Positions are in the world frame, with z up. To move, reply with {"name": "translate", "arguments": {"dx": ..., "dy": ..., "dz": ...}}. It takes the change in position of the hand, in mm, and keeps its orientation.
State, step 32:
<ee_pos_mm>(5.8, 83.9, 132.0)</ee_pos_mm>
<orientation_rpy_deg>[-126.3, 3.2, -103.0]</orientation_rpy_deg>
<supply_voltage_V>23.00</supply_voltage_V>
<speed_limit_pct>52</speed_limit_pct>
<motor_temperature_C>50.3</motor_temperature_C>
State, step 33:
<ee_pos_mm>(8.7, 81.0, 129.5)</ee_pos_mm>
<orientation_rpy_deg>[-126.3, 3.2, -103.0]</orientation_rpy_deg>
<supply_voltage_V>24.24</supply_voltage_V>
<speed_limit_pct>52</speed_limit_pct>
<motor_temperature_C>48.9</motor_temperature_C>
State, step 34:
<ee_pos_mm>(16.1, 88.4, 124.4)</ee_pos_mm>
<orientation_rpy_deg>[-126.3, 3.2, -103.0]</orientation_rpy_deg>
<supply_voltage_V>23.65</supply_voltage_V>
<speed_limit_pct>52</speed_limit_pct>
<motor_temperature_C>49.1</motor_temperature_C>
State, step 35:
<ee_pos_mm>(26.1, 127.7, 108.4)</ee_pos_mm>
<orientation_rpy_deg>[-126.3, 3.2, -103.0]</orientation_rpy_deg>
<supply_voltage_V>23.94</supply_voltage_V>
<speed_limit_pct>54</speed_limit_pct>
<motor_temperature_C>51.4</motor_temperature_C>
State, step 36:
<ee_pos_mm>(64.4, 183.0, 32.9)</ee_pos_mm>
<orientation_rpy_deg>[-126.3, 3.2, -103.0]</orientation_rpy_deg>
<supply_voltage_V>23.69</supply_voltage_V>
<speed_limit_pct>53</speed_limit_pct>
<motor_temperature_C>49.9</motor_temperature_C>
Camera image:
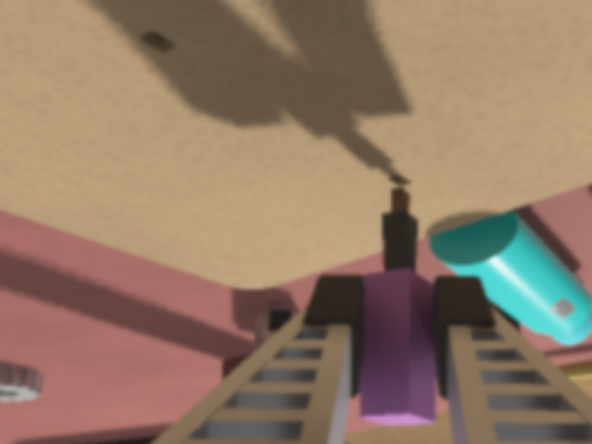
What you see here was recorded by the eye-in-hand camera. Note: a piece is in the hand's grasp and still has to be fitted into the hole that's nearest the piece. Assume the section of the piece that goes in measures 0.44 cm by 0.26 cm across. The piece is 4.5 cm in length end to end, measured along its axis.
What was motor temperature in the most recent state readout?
49.9 C
